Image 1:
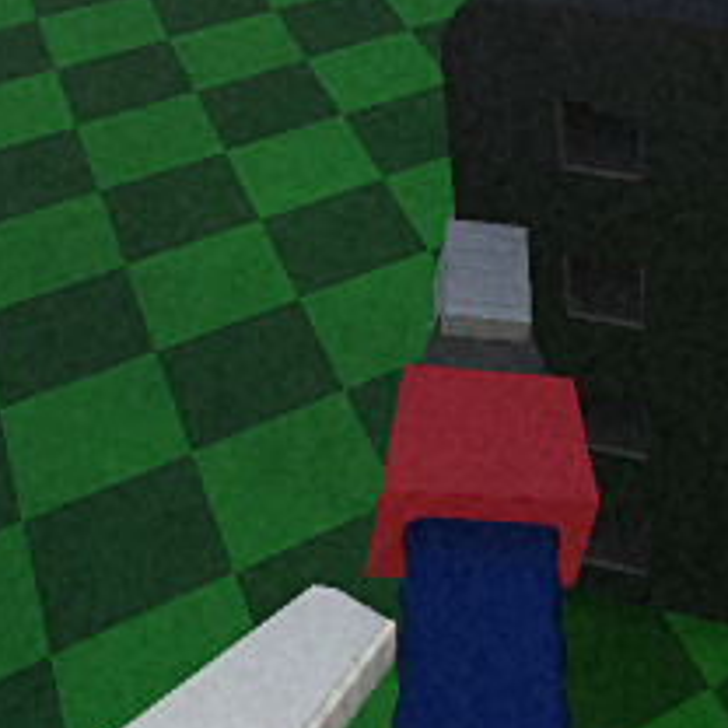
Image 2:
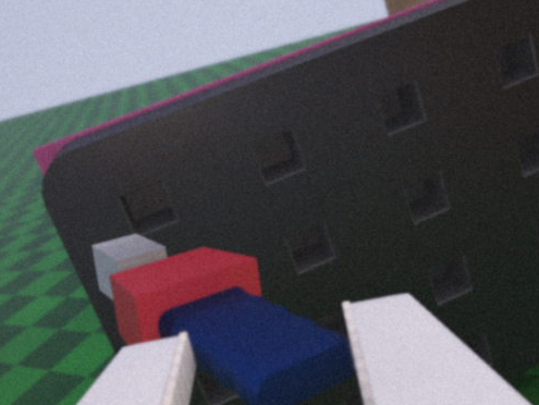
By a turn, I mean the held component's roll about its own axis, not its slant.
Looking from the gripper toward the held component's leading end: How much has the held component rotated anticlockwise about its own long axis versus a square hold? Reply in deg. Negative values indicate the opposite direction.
-5
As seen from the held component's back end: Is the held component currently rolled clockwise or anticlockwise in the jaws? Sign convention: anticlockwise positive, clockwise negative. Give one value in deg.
-5
